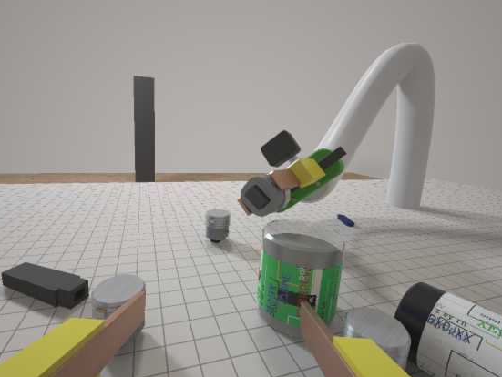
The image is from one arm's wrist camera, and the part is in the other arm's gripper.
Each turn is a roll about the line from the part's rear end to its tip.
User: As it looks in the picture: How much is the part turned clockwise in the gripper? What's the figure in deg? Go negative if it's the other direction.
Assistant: -10
